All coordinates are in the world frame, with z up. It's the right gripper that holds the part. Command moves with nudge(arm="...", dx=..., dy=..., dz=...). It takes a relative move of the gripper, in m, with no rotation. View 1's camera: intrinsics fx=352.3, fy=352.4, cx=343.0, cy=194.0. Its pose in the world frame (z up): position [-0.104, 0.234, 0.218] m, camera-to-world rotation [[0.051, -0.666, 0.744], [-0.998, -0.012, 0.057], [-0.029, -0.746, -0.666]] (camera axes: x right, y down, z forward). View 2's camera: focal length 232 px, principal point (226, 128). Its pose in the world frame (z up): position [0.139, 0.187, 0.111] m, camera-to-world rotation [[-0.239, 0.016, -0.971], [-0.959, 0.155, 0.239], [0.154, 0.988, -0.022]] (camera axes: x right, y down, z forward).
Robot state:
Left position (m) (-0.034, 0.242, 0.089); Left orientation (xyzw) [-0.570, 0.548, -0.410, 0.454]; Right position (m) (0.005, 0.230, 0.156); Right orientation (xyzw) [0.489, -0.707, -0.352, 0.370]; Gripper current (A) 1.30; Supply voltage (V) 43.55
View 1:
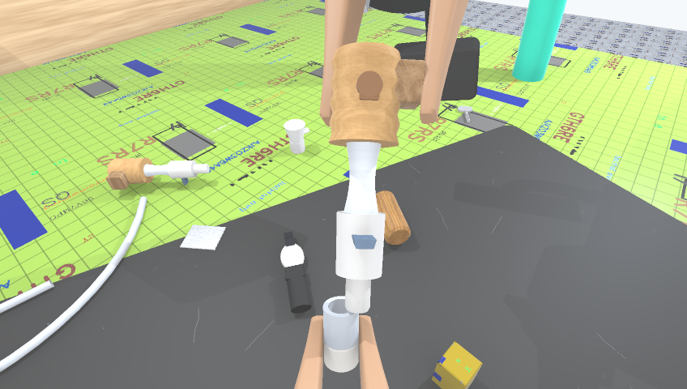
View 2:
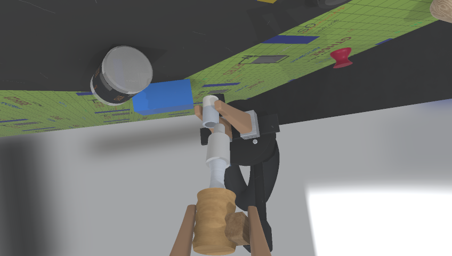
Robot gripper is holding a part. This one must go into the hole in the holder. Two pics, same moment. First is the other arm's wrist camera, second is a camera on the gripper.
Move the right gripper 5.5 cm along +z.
nudge(arm="right", dx=0.000, dy=0.000, dz=0.055)
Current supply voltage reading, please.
43.55 V
